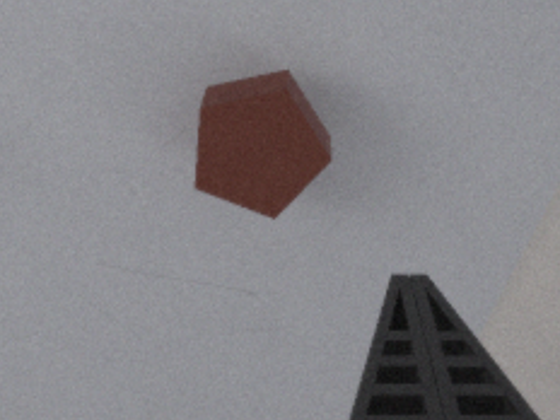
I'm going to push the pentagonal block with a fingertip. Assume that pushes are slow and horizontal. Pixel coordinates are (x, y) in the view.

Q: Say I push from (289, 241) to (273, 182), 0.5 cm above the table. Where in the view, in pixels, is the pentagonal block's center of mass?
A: (259, 141)

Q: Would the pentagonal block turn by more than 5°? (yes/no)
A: no
